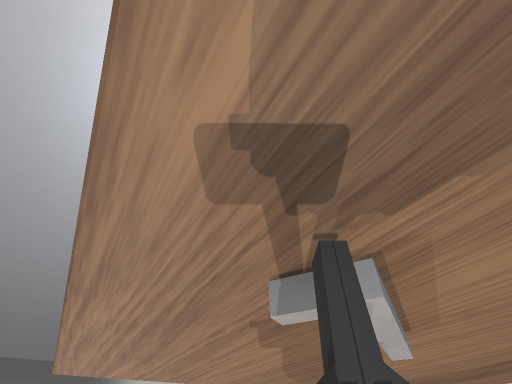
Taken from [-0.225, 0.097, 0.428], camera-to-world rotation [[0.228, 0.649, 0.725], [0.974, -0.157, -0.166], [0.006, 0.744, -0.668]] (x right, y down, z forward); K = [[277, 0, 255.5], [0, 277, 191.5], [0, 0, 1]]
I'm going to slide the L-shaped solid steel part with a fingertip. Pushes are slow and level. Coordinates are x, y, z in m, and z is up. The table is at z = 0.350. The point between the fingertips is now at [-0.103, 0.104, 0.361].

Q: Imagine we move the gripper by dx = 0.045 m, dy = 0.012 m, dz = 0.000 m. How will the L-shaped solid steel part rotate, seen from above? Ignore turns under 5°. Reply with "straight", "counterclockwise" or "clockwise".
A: straight
